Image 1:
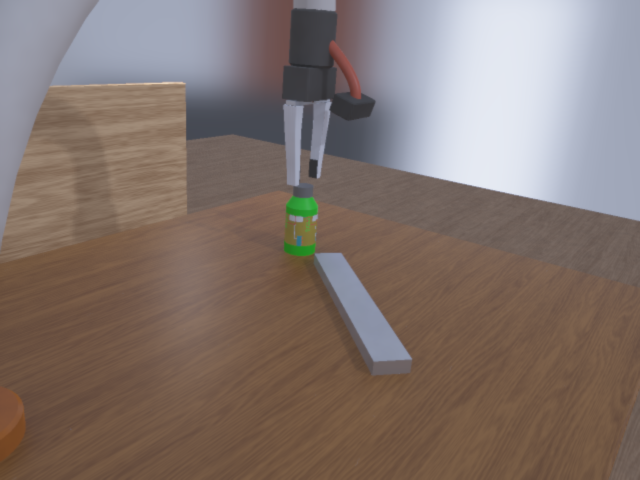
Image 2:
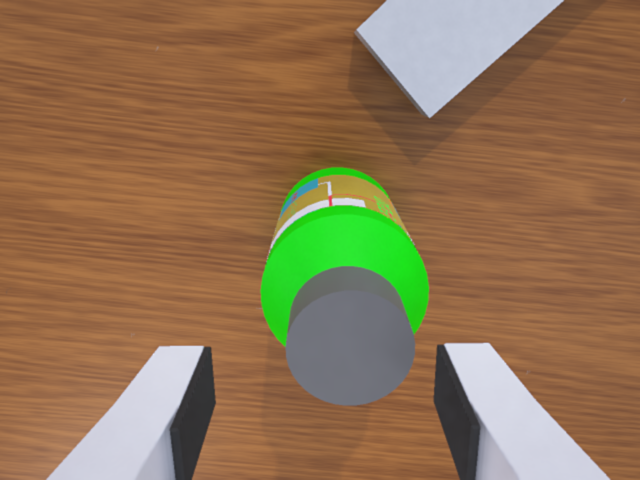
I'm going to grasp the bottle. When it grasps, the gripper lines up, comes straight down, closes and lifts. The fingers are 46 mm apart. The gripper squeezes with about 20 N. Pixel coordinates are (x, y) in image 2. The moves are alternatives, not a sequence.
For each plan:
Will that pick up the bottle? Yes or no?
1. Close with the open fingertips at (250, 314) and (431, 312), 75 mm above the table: Yes
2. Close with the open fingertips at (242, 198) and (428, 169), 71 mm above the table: No
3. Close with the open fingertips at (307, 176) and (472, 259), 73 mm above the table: No
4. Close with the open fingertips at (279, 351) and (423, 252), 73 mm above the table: Yes
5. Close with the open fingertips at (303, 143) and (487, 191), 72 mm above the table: No
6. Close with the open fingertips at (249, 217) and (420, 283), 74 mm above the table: No
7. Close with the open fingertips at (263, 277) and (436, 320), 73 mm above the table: Yes
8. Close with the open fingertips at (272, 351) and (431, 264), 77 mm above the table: Yes
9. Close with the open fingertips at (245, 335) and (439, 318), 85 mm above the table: Yes
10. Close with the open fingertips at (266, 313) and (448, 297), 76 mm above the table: Yes
